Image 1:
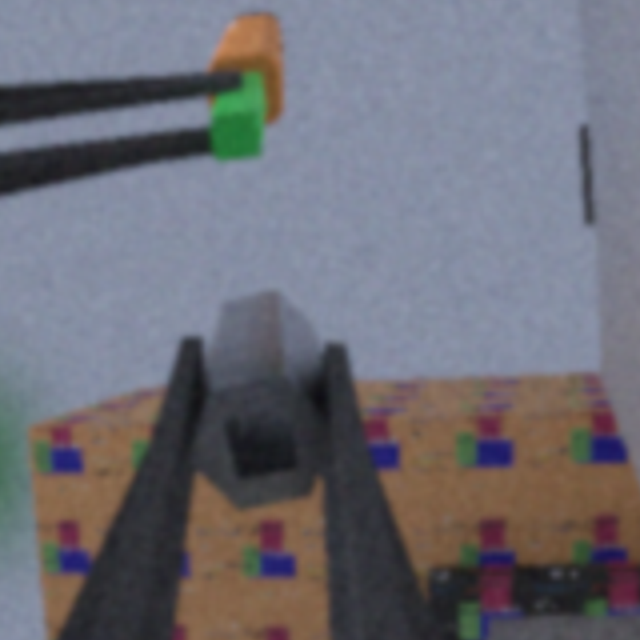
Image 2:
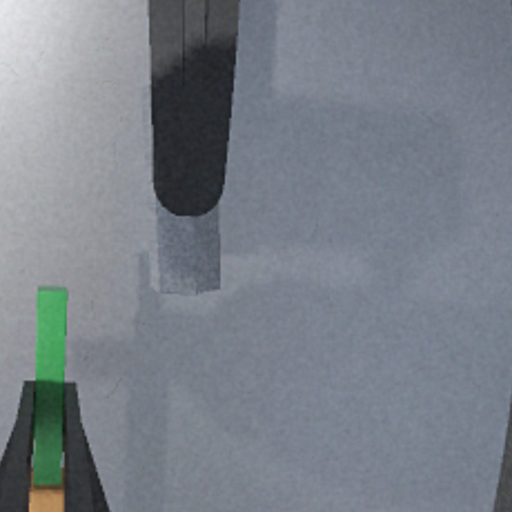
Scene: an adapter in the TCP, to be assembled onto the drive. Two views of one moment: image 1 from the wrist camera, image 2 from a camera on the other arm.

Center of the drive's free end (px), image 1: (235, 136)
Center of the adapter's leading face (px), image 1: (261, 341)
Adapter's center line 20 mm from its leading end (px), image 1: (261, 381)
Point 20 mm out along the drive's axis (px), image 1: (229, 165)
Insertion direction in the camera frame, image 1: [0.03, -0.32, 0.95]
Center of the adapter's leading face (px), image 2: (185, 289)
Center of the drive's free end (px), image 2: (52, 289)
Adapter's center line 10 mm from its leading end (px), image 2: (184, 242)
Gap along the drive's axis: 1.0 mm
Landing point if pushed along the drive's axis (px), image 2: (185, 293)
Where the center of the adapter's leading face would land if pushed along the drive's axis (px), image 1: (261, 338)
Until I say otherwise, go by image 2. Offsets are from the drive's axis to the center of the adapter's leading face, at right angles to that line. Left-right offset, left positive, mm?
-28.4 mm
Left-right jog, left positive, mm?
28.4 mm
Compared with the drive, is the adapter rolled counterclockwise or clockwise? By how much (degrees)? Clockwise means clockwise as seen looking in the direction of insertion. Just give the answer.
5 deg counterclockwise
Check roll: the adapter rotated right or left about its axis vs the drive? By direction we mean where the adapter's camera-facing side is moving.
Right
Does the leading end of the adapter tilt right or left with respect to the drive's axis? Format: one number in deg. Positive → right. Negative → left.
5
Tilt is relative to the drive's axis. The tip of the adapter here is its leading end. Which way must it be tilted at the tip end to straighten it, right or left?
left
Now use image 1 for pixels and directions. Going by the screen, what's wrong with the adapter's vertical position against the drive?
It's low
